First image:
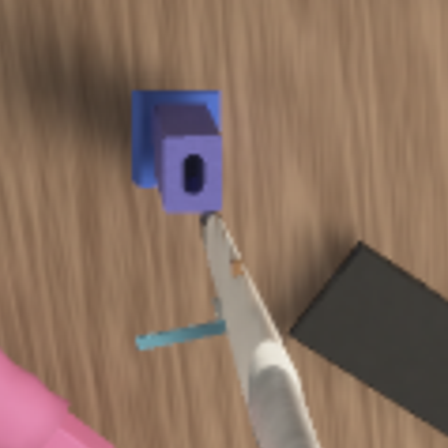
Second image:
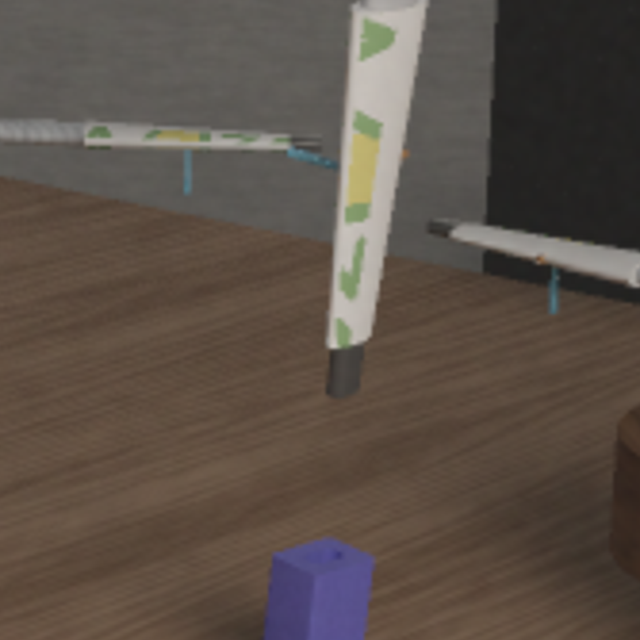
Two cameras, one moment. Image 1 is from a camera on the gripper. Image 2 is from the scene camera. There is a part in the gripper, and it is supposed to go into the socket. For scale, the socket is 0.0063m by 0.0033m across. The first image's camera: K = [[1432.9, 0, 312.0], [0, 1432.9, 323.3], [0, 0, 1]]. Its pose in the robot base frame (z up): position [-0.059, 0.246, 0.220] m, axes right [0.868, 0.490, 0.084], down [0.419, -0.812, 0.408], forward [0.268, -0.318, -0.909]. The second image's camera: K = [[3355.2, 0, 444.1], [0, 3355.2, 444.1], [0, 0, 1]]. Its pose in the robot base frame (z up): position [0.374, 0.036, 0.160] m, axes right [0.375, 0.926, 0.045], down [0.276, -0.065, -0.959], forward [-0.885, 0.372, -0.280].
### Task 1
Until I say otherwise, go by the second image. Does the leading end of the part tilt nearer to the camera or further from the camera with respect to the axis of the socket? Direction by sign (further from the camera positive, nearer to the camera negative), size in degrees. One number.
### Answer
+0.1
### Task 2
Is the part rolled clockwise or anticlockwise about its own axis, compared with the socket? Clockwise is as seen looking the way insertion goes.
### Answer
anticlockwise
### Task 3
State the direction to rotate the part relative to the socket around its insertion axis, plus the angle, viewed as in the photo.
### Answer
clockwise, 9.6°
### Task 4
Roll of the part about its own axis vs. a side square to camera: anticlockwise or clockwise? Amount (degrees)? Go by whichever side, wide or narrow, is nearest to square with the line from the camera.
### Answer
Unclear from this view: probably between 39.0° clockwise and 1.0° anticlockwise. I'd look again from closer, or from another side.
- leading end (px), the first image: x=211, y=229
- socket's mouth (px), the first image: x=193, y=174
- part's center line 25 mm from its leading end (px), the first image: x=238, y=304
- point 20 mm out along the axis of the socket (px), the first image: x=210, y=221
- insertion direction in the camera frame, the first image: [-0.19, -0.41, 0.89]
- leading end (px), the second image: x=342, y=392
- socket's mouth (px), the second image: x=323, y=556
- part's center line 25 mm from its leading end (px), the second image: x=364, y=211
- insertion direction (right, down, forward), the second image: [-0.12, 0.93, 0.34]
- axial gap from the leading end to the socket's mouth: 0.0234 m
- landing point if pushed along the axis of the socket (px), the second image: x=322, y=555
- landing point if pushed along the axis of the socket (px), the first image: x=191, y=174
